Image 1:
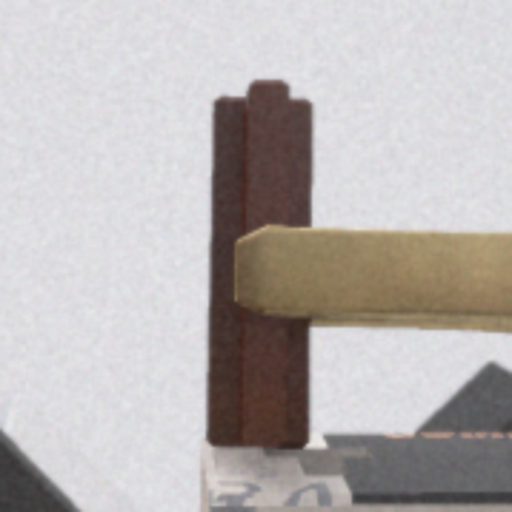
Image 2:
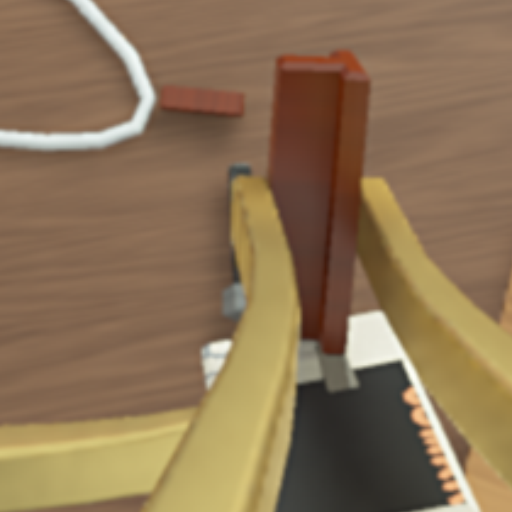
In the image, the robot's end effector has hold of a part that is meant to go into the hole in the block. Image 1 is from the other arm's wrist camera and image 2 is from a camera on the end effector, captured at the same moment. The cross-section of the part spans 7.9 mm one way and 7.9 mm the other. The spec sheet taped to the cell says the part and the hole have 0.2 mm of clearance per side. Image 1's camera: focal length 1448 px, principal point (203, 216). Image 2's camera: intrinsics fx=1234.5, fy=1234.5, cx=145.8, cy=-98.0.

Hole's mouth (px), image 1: (321, 461)
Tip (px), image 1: (259, 448)
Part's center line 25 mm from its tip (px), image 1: (264, 126)
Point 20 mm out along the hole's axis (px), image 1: (324, 198)
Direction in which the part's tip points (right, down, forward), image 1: [-0.02, 0.99, -0.16]
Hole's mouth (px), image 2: (306, 370)
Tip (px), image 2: (298, 335)
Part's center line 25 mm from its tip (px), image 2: (318, 89)
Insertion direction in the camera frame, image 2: [0.19, 0.97, 0.15]
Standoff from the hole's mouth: 1.0 mm
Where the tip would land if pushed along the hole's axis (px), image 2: (300, 345)
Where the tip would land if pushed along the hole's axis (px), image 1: (259, 461)
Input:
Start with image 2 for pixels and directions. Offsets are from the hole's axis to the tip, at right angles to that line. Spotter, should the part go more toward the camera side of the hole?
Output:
Yes
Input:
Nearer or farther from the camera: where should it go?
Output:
nearer
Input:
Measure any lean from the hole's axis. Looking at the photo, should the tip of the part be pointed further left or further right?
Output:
It should be pointed further right.
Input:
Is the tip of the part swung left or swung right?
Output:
It's swung left.
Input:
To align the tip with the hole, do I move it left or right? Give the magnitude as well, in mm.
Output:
Right, 0.1 mm
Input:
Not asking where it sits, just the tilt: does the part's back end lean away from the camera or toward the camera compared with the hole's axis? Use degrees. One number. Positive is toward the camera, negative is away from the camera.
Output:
0.8
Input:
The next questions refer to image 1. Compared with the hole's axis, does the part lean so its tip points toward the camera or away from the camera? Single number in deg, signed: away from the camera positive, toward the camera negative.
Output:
-14.0
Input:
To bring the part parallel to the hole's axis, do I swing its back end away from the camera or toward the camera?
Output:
Toward
